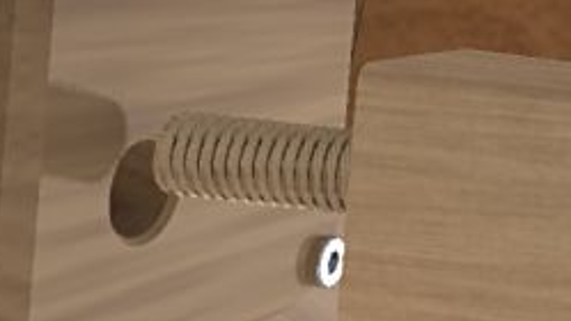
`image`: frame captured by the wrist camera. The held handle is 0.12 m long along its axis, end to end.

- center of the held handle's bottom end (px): (178, 152)
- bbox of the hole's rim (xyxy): [113, 139, 177, 239]
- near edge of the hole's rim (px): (115, 186)
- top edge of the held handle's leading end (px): (186, 111)
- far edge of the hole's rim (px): (176, 191)
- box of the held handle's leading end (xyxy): [151, 111, 203, 193]
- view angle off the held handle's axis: 58°
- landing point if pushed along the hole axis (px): (138, 148)
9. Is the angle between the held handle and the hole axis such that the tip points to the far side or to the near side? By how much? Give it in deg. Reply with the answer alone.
0°
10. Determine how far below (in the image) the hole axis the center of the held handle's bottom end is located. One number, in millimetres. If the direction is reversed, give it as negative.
-3.7
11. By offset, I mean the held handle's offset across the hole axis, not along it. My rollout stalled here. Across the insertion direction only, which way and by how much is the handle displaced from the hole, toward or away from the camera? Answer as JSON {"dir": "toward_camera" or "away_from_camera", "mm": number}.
{"dir": "toward_camera", "mm": 2.6}
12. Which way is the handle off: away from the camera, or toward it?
toward
